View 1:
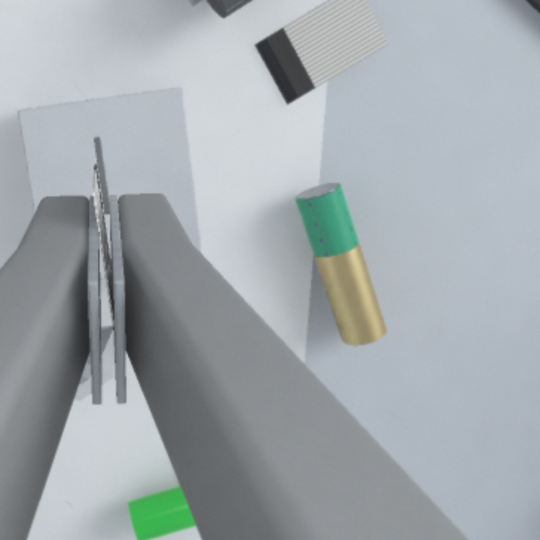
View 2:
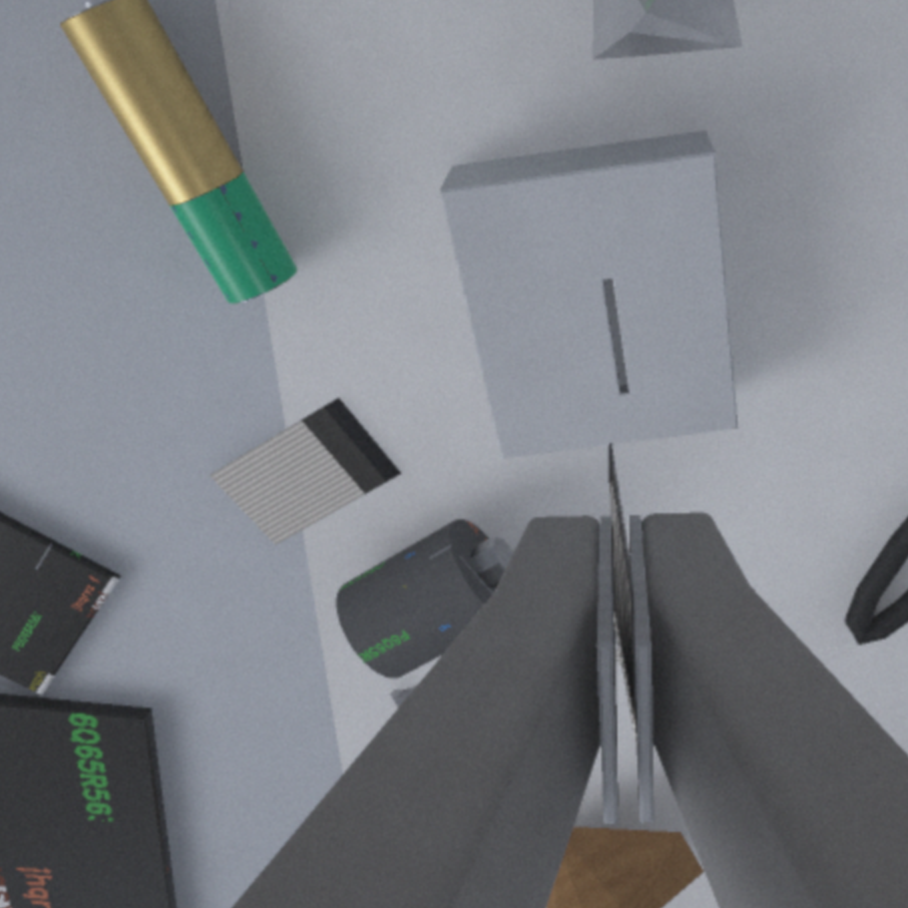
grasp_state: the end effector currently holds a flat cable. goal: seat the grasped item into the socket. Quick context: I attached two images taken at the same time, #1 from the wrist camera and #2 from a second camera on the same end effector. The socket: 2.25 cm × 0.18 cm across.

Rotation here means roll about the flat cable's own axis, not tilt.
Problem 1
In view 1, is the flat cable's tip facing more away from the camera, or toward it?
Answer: Away

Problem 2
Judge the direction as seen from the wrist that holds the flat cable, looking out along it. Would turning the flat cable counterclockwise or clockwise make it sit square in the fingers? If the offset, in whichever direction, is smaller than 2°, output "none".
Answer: Clockwise

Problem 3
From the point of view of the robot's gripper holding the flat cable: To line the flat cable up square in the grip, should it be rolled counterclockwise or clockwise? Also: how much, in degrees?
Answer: Clockwise, 7°

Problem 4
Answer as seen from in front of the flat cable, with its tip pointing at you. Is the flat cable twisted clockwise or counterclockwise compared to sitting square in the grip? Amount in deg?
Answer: Clockwise, 7°
